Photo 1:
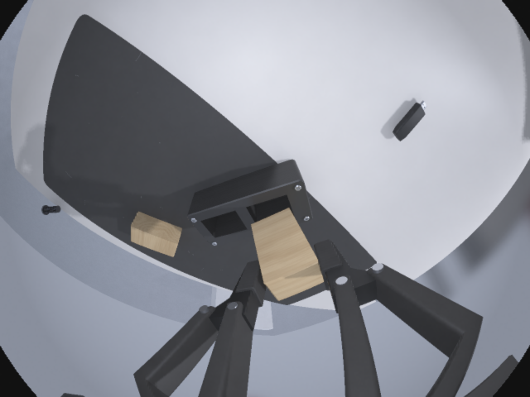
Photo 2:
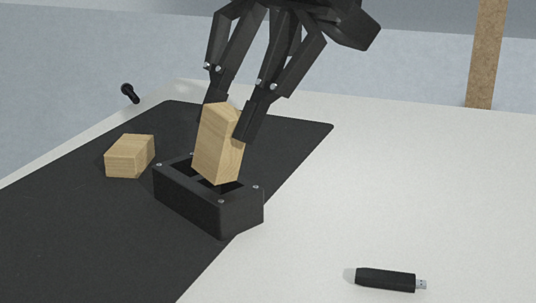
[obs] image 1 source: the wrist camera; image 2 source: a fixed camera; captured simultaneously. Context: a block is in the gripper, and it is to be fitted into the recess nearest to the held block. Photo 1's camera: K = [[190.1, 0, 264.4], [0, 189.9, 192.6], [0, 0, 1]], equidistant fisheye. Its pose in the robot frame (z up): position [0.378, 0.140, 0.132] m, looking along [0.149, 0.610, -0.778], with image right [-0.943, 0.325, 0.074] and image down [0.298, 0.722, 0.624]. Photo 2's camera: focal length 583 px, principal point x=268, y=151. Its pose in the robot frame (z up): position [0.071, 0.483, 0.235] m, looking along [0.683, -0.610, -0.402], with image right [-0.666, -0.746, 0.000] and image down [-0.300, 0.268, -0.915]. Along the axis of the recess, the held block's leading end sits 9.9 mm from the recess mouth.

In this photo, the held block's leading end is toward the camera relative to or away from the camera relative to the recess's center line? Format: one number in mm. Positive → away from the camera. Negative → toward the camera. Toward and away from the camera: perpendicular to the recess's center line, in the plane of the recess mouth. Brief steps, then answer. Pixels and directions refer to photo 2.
Photo 2: tip at x=213, y=174, recess at x=220, y=183
Photo 1: tip at x=274, y=226, recess at x=271, y=211
Let g be the gap along the axis, d the offset away from photo 2's camera, and s the offset to the right in photo 2
s ≈ -4.9 mm
In photo 2 it looks 7.1 mm out along the axis: 0.89 g + 0.45 d = 7.1
In photo 1 it looks 1.4 mm across the axis (right is positive): -0.91 d + 0.41 s = 1.4
Solving: g = 9.9 mm, d = -3.7 mm
Answer: -3.7
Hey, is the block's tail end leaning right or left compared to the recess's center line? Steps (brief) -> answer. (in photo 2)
Tip at x=213, y=174
50 mm back along its center line: x=226, y=115
If it were straight, that would be at x=211, y=112
The difference has a component of 15.4 px right
At about 1.37 px/mm, that's 15.4 / 1.37 = 11.2 mm
Its tail end leans asin(11.2 / 50) = 13° that way, so its tip points left
Answer: Right
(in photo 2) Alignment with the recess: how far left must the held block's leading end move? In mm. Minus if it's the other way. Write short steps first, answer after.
Tip at x=213, y=174, recess at x=220, y=183
Gap along the axis ≈ 9.9 mm
Pushed straight in, it lands at x=214, y=185
Its miss has a component of 6.3 px left
Scale that way ≈ 1.29 px/mm
Offset = 6.3 / 1.29 = 4.9 mm
Answer: -4.9
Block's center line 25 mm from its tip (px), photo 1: x=283, y=249
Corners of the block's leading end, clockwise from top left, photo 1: x=252, y=224, x=288, y=208, x=295, y=228, x=262, y=242
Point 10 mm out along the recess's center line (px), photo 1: x=272, y=221
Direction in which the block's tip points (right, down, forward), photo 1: [-0.18, -0.45, 0.88]
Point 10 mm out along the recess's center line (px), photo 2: x=219, y=171
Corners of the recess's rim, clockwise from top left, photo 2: x=196, y=181, x=220, y=172, x=244, y=185, x=220, y=195
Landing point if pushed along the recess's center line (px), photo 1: x=273, y=216
